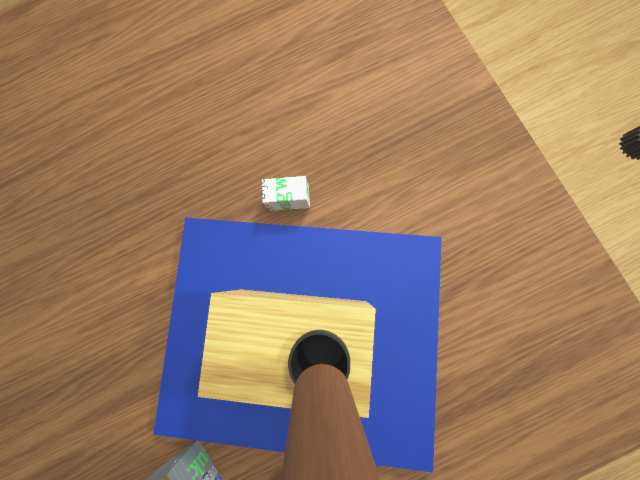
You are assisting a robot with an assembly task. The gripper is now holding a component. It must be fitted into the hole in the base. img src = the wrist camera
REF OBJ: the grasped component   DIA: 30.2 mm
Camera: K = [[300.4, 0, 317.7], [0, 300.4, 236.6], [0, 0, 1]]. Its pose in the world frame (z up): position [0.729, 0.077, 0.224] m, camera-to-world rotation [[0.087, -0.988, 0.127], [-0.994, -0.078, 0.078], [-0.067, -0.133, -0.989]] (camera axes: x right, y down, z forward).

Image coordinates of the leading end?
(322, 393)
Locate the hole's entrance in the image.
(319, 364)
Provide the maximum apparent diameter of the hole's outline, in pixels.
60 px
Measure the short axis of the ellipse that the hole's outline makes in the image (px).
56 px
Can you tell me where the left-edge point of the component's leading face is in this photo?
(294, 388)
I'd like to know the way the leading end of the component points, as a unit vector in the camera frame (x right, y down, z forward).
[-0.02, 0.10, 0.99]
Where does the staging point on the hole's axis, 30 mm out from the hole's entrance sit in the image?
(315, 382)
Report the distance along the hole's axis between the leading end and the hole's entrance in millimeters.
10 mm
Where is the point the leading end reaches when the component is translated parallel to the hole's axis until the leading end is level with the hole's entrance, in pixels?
(322, 387)
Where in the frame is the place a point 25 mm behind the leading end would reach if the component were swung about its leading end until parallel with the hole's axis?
(318, 415)
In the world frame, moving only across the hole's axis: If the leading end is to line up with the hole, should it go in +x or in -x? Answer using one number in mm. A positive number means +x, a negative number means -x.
12
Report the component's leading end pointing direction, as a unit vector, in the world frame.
[0.02, 0.09, -1.00]
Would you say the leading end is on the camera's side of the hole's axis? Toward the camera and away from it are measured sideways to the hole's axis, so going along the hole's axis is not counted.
no
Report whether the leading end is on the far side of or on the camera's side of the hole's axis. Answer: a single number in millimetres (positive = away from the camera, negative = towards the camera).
12
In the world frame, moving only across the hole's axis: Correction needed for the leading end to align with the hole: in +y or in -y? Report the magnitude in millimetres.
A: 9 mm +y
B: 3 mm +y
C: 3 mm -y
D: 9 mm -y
B
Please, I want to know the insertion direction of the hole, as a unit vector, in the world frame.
[0.00, 0.00, -1.00]
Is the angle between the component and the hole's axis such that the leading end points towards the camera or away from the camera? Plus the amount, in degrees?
towards, 1°
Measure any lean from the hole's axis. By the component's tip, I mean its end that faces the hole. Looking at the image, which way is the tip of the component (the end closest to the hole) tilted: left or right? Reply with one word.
left
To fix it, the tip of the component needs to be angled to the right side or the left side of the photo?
It needs to be angled to the right side.
